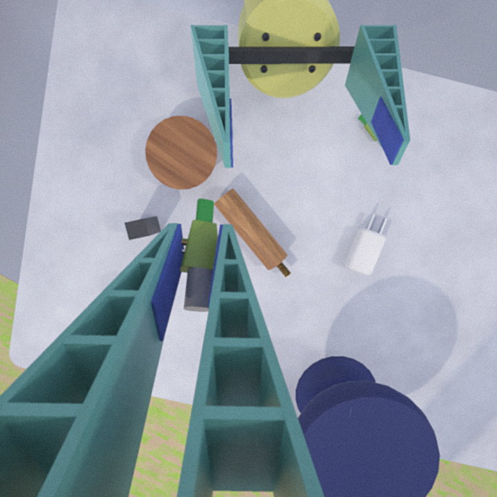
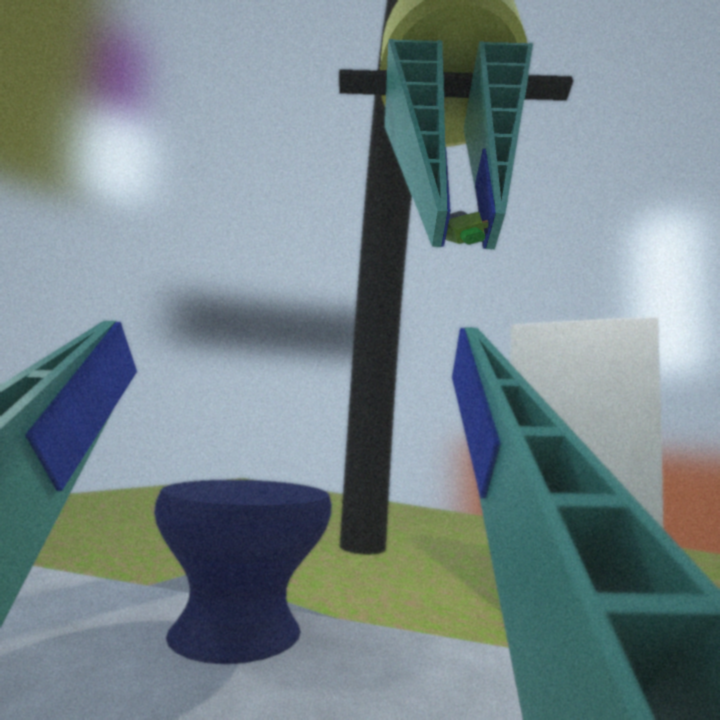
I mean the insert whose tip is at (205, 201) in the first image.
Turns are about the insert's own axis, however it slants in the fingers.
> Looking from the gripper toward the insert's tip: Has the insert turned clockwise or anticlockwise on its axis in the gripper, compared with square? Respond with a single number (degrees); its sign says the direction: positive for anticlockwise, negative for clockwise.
-18

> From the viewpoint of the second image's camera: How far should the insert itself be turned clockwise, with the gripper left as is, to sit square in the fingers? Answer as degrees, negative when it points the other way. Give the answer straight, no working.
18
